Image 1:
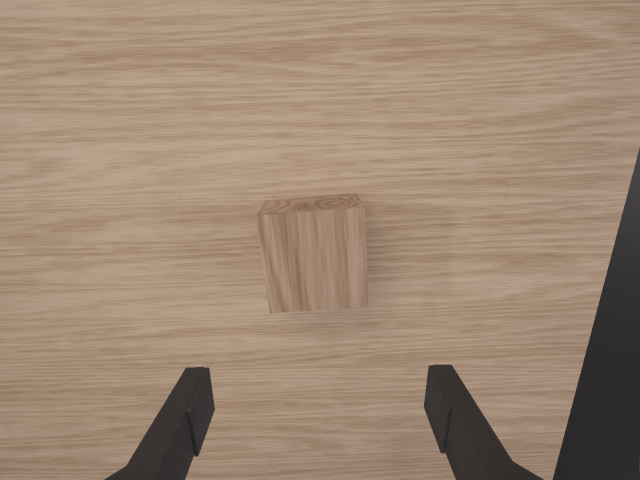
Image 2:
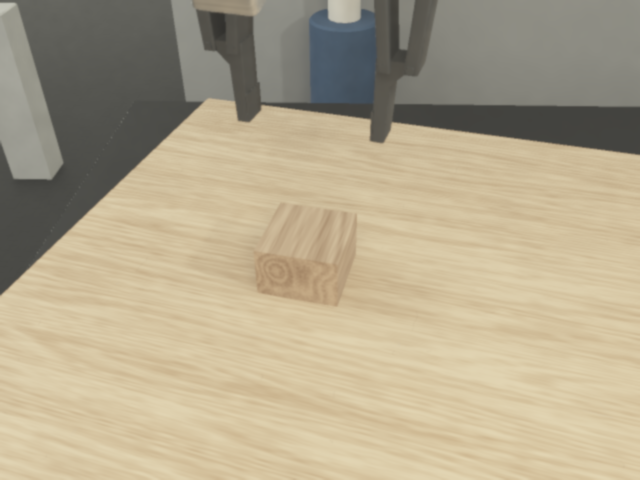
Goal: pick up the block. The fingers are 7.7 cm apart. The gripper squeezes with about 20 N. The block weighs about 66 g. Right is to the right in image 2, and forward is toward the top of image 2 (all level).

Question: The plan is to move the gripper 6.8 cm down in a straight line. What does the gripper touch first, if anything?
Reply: Nothing
